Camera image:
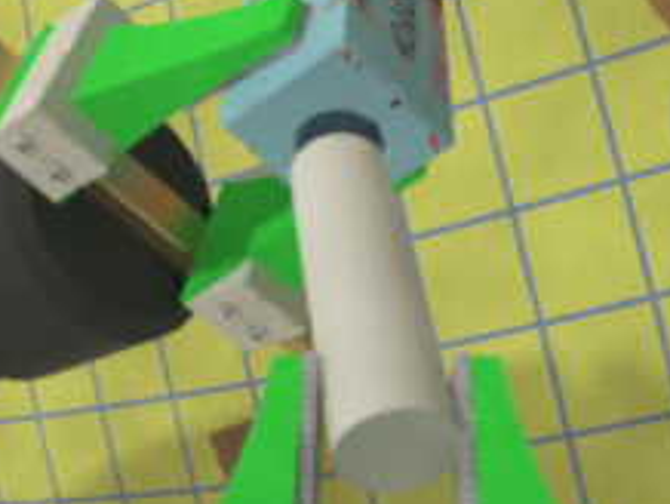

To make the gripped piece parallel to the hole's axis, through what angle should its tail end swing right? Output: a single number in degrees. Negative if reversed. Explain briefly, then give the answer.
Tip at (338, 174)
50 mm back along its center line: (392, 428)
If it were straight, that would be at (324, 456)
The difference has a component of 65.5 px right
At about 9.06 px/mm, that's 65.5 / 9.06 = 7.2 mm
Its tail end leans asin(7.2 / 50) = 8° that way, so its tip points left
Answer: -8

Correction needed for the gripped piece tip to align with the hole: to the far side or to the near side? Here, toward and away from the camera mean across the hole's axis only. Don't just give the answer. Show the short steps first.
Tip at (338, 174), hole at (340, 148)
Gap along the axis ≈ 12.7 mm
Pushed straight in, it lands at (341, 121)
Its miss has a component of 26.1 px to the near side
Scale that way ≈ 5.02 px/mm
Offset = 26.1 / 5.02 = 5.2 mm
Answer: Far side

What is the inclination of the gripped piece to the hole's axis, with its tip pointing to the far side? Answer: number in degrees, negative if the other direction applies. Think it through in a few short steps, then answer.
Tip at (338, 174)
50 mm back along its center line: (392, 428)
If it were straight, that would be at (324, 456)
The difference has a component of 25.5 px to the near side
At about 5.17 px/mm, that's 25.5 / 5.17 = 4.9 mm
Its tail end leans asin(4.9 / 50) = 6° that way, so its tip points to the far side
Answer: 6
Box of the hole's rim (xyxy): [295, 111, 385, 182]
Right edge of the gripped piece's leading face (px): (385, 172)
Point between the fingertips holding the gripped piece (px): (386, 375)
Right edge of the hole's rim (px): (385, 150)
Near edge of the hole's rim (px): (342, 111)
